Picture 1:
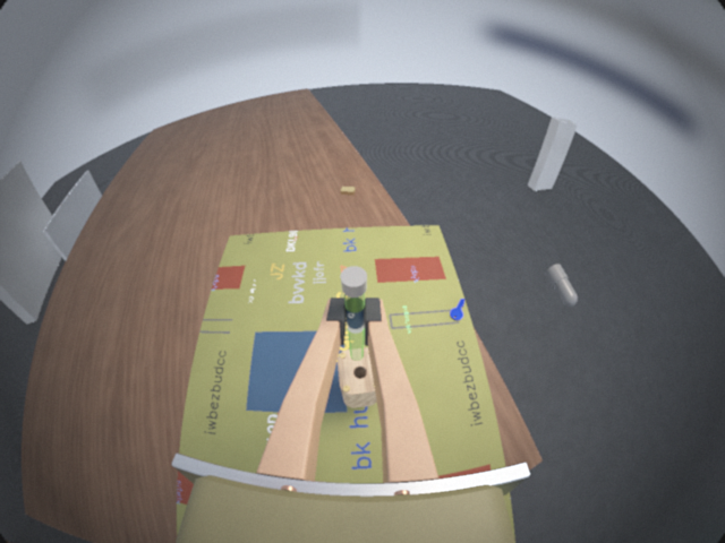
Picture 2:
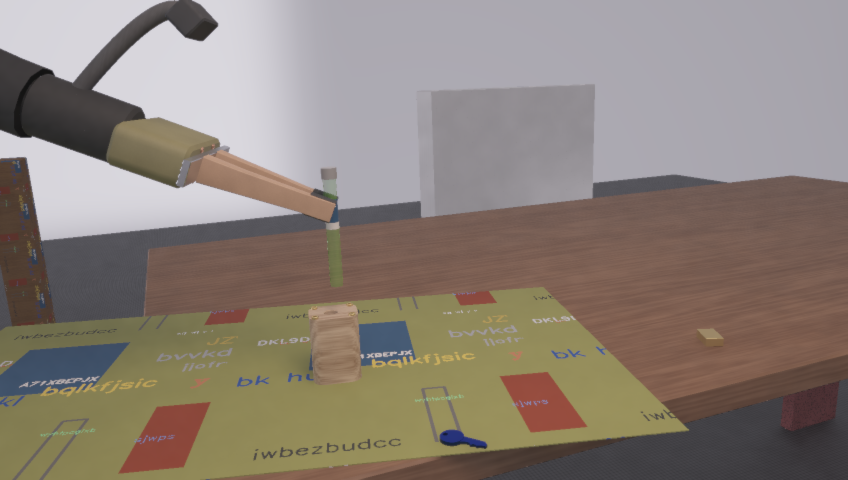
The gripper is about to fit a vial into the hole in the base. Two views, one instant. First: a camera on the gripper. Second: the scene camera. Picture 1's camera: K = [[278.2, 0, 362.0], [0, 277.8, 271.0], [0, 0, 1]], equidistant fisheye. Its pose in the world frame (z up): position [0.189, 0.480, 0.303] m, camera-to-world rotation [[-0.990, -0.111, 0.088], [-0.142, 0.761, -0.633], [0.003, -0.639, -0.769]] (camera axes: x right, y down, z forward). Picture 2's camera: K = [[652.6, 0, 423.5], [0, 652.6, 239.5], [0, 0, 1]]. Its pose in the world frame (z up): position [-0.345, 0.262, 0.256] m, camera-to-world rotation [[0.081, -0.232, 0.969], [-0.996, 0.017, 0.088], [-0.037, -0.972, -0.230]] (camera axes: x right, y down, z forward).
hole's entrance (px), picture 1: (360, 372)
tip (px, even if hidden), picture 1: (356, 355)
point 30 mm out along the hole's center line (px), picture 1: (359, 360)
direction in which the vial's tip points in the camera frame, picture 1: [0.00, 0.64, 0.77]
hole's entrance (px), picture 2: (330, 312)
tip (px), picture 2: (336, 285)
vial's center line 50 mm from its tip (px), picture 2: (332, 230)
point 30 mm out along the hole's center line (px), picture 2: (328, 280)
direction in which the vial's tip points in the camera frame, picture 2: [0.04, 0.97, 0.23]
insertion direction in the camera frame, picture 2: [0.04, 0.97, 0.23]
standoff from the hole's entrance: 23.9 mm
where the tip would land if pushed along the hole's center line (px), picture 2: (338, 310)
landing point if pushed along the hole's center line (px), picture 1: (357, 365)
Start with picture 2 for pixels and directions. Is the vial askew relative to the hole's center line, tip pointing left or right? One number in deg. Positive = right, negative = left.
0
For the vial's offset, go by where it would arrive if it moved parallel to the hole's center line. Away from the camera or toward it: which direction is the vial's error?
Away from the camera.
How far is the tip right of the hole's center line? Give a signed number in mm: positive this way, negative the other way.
7.3
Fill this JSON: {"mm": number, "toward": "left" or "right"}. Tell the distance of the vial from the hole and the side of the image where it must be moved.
{"mm": 7.3, "toward": "left"}
